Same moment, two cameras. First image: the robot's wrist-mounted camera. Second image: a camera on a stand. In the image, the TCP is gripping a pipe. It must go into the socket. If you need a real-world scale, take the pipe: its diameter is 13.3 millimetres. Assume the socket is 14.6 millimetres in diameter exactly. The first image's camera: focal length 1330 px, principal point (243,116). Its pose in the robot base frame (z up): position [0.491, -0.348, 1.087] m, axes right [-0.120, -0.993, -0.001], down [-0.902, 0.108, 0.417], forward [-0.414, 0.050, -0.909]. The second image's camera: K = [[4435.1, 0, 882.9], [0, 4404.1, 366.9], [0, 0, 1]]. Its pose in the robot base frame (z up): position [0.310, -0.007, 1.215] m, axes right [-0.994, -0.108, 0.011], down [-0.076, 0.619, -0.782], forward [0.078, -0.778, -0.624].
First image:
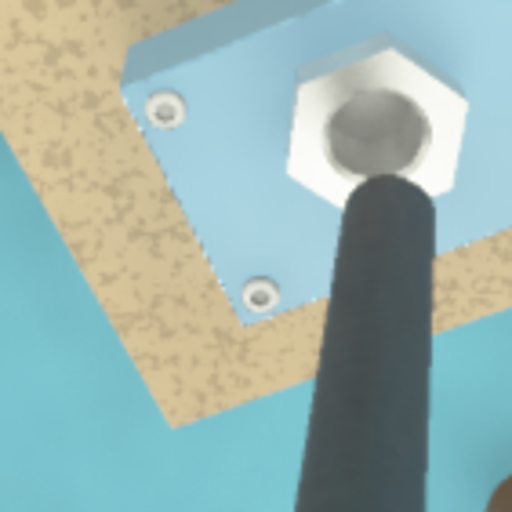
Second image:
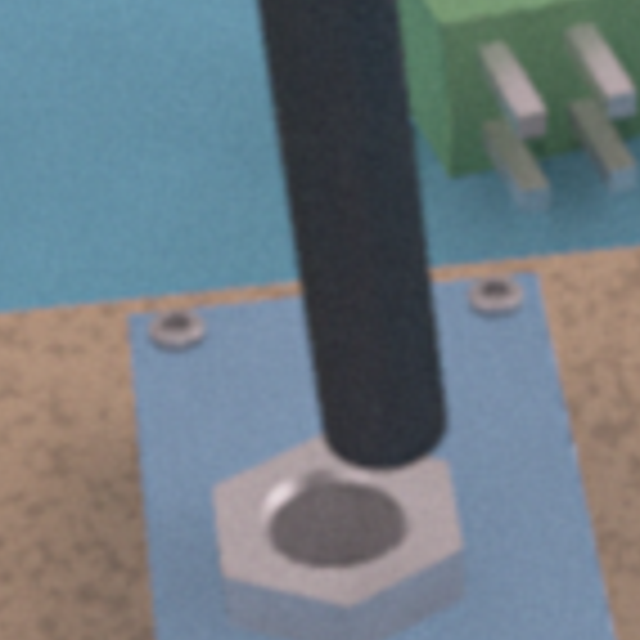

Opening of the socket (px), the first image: (376,138)
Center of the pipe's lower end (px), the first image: (389,215)
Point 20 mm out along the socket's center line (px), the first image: (389,201)
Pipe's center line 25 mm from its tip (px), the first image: (379,313)
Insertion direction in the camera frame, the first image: [0.00, -0.42, 0.91]
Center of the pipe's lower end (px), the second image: (385,424)
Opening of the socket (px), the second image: (336,517)
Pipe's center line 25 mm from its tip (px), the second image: (362,258)
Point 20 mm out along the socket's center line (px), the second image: (324,371)
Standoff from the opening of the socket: 13.3 mm
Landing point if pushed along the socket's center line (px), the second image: (392,521)
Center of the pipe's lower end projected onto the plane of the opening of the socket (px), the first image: (380,173)
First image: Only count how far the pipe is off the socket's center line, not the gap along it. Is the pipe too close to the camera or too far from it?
Too far
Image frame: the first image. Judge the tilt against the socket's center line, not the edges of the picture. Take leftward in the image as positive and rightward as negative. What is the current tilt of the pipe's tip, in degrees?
-8.4°
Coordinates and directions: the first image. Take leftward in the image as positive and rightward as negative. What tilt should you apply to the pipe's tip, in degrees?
8.4°
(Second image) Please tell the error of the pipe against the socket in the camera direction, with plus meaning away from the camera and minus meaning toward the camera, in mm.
-1.3 mm
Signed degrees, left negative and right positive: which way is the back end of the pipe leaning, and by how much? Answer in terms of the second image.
-2.3°
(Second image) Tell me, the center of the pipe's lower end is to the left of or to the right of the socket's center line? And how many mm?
5.8 mm right
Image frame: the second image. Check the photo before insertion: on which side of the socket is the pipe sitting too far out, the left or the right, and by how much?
The right, 5.8 mm
